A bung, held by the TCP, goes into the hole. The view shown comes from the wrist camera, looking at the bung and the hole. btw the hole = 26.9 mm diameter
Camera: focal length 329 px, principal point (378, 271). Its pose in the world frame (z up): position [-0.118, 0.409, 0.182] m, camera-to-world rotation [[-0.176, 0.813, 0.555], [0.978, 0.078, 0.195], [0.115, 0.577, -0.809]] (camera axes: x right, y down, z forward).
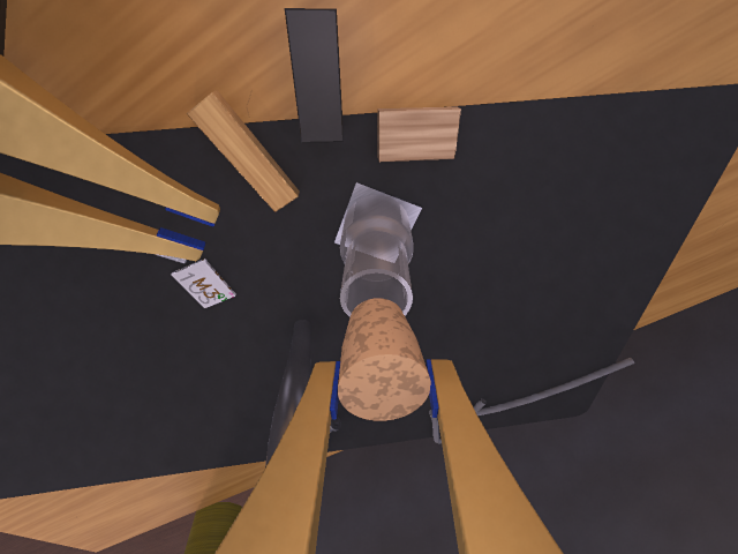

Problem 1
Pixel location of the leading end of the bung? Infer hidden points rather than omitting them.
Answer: (376, 320)
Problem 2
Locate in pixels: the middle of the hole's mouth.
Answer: (376, 299)
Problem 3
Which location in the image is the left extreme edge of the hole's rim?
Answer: (344, 299)
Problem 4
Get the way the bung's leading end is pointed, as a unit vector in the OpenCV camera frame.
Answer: [-0.07, -0.48, 0.87]
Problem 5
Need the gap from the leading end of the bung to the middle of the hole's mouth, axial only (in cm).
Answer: 1.5 cm
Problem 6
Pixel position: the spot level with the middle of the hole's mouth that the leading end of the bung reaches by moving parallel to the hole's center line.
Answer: (377, 297)
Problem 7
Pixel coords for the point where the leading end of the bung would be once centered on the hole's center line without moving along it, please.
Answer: (376, 323)
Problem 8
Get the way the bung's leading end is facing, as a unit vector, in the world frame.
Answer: [0.11, 0.06, -0.99]
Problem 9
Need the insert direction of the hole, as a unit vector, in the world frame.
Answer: [0.02, 0.12, -0.99]
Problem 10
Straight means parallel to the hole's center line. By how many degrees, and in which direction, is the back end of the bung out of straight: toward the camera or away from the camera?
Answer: 4°, toward the camera
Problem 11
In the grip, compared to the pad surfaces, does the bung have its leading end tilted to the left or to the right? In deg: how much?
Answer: Left, 4 degrees
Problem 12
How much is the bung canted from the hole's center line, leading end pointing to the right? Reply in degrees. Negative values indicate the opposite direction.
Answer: -4
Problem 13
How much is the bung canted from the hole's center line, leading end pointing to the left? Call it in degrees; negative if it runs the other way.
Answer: 4
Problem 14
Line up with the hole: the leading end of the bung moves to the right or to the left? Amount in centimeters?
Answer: 0.0 cm
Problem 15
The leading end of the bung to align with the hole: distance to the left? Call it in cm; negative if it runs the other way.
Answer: 0.0
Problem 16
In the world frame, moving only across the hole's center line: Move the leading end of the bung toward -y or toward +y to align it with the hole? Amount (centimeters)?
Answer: 0.0 cm
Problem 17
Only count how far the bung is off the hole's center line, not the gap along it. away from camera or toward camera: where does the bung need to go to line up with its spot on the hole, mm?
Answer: away from camera, 1 mm
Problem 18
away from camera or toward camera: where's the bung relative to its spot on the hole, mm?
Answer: toward camera, 1 mm
